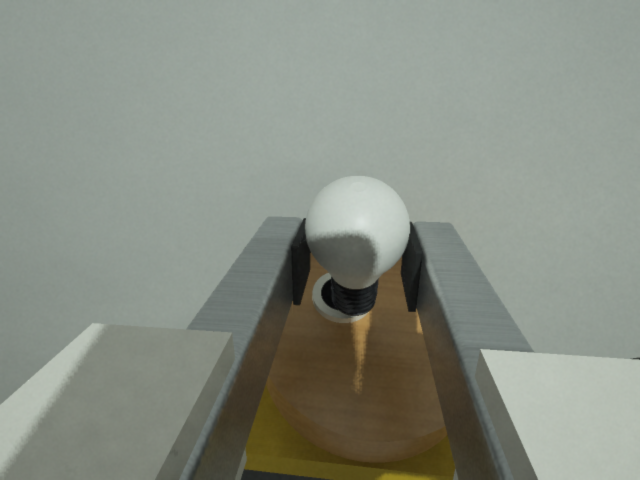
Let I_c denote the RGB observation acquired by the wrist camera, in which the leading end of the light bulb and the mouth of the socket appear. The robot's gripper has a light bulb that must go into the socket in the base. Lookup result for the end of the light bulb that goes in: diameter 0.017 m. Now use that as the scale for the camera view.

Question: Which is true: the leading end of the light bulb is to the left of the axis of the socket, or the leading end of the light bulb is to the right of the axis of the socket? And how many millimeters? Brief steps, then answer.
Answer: Leading end at (353, 298), socket at (342, 293)
Gap along the axis ≈ 4.3 mm
Pushed straight in, it lands at (353, 305)
Its miss has a component of 11.4 px to the right
Scale that way ≈ 2.57 px/mm
Offset = 11.4 / 2.57 = 4.4 mm
Answer: 4.4 mm right
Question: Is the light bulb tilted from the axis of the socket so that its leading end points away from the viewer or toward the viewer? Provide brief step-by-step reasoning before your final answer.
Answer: Leading end at (353, 298)
50 mm back along its center line: (358, 193)
If it were straight, that would be at (367, 188)
The difference has a component of 4.8 px toward the viewer
At about 2.07 px/mm, that's 4.8 / 2.07 = 2.3 mm
Its back end leans asin(2.3 / 50) = 3° that way, so its leading end points away from the viewer
Answer: Away
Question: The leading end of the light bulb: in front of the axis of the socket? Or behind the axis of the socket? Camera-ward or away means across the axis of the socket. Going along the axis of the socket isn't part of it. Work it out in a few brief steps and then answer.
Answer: Leading end at (353, 298), socket at (342, 293)
Gap along the axis ≈ 4.3 mm
Pushed straight in, it lands at (353, 305)
Its miss has a component of 10.9 px toward the viewer
Scale that way ≈ 2.04 px/mm
Offset = 10.9 / 2.04 = 5.3 mm
Answer: In front
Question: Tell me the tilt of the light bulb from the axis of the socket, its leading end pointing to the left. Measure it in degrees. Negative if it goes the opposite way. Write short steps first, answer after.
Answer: Leading end at (353, 298)
50 mm back along its center line: (358, 193)
If it were straight, that would be at (367, 188)
The difference has a component of 8.9 px to the left
At about 3.57 px/mm, that's 8.9 / 3.57 = 2.5 mm
Its back end leans asin(2.5 / 50) = 3° that way, so its leading end points to the right
Answer: -3
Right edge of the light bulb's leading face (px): (374, 300)
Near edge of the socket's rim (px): (340, 310)
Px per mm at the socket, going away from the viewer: 2.0
